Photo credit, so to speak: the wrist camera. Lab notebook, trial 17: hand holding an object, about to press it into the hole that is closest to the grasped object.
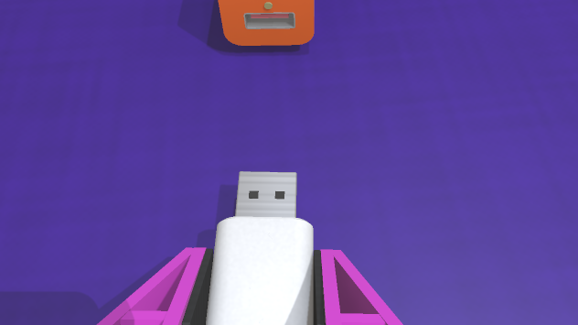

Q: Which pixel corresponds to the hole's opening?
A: (269, 20)

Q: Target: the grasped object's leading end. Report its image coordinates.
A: (268, 177)

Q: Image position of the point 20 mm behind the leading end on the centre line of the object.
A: (263, 266)

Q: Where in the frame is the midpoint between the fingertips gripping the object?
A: (263, 279)

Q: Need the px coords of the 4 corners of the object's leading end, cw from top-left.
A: (239, 170), (297, 171), (296, 183), (240, 182)

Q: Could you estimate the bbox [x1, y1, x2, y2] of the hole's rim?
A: [244, 13, 294, 28]

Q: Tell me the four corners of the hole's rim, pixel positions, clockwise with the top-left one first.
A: (244, 14), (293, 13), (294, 27), (246, 28)

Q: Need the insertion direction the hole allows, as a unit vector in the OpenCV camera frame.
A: [0.00, -0.74, 0.67]

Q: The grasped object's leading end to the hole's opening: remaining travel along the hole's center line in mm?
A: 44.9 mm

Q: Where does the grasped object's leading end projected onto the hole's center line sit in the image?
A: (259, 167)

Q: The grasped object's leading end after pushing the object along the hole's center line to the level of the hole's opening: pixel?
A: (276, 31)

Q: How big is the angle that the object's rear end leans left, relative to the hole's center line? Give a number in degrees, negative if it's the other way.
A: 0

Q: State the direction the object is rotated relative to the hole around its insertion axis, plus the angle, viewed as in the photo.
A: clockwise, 3°

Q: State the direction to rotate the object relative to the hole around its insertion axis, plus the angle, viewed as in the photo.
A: counterclockwise, 3°

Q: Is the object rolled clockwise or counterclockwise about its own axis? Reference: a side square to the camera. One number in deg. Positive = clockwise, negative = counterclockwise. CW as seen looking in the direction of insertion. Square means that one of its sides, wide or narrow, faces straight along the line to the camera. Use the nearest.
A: -3

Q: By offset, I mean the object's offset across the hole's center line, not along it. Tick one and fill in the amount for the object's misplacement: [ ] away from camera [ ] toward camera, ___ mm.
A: Away from camera, 3.4 mm
